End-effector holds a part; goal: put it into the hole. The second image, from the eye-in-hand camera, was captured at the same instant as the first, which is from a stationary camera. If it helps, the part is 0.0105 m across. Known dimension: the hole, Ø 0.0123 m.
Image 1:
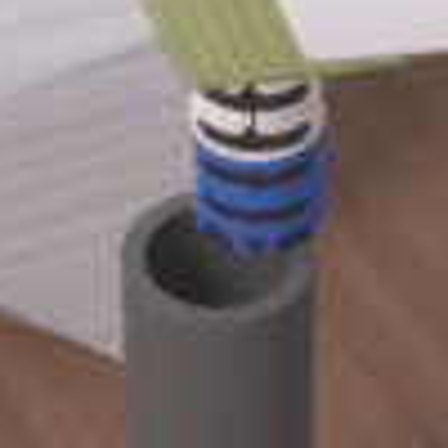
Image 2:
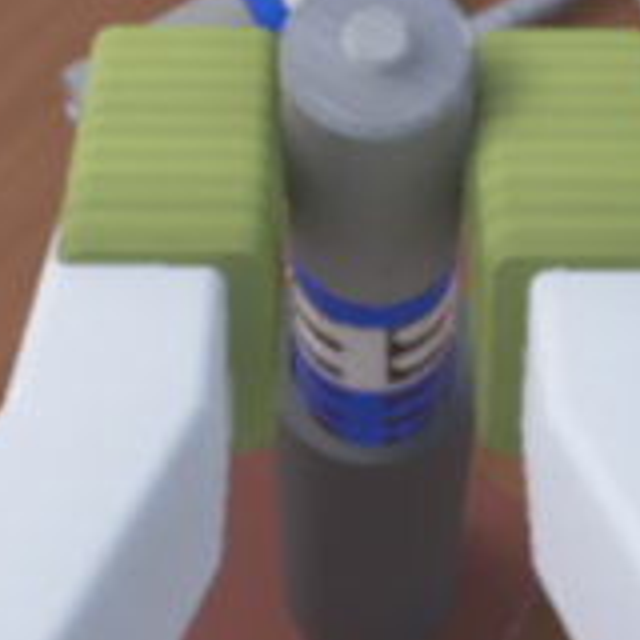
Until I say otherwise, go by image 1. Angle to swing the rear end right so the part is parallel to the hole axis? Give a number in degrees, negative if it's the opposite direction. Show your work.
Lower end at (261, 211)
10 mm back along its center line: (258, 117)
If it were straight, that would be at (260, 117)
The difference has a component of 2.8 px left
At about 12.75 px/mm, that's 2.8 / 12.75 = 0.2 mm
Its rear end leans asin(0.2 / 10) = 1° that way, so its lower end points right
So: 1
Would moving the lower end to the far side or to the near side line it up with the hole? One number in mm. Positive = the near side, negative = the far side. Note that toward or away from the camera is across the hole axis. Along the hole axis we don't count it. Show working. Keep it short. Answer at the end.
Image 1: lower end at (261, 211), hole at (217, 254)
Image 2: lower end at (371, 373), hole at (373, 352)
Let g be the gap along the axis, d the offset away from image 1's camera, and s the offset to the right in image 1
s ≈ 3.6 mm
In image 1 it looks 3.4 mm out along the axis: 0.72 g + 0.69 d - 0.01 s = 3.4
In image 2 it looks -0.1 mm across the axis (right is positive): 0.93 d + 0.37 s = -0.1
Solving: g = 6.2 mm, d = -1.5 mm
So: -1.5
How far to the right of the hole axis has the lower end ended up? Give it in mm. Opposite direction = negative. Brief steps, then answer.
Lower end at (261, 211), hole at (217, 254)
Gap along the axis ≈ 6.2 mm
Pushed straight in, it lands at (261, 267)
Its miss has a component of 43.6 px right
Scale that way ≈ 12.21 px/mm
Offset = 43.6 / 12.21 = 3.6 mm
So: 3.6
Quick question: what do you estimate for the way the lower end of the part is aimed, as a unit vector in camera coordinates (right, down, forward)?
[0.02, 0.82, 0.57]
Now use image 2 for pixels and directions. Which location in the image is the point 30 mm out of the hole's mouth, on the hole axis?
(378, 167)
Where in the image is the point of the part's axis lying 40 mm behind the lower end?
(376, 85)
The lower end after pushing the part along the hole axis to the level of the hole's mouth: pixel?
(370, 405)
